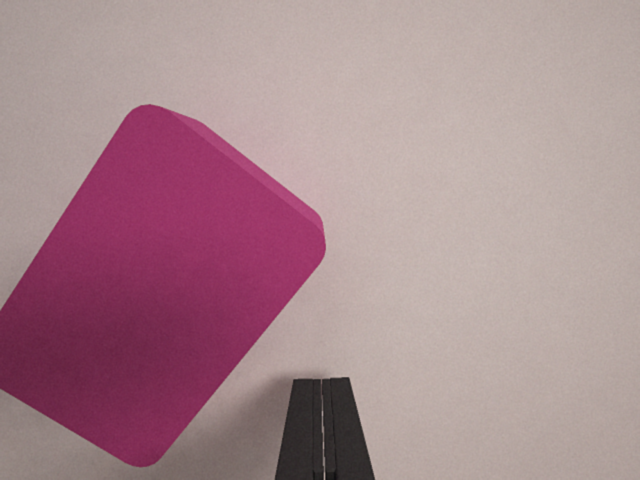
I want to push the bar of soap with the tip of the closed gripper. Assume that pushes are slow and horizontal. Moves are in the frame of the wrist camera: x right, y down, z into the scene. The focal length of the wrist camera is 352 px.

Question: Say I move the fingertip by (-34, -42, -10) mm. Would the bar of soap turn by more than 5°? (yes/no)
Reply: yes

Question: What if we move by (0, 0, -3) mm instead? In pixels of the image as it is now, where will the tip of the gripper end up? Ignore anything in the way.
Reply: (321, 398)

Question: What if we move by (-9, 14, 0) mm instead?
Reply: (293, 439)

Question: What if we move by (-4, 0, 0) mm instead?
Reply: (309, 394)

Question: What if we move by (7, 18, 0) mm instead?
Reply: (345, 453)
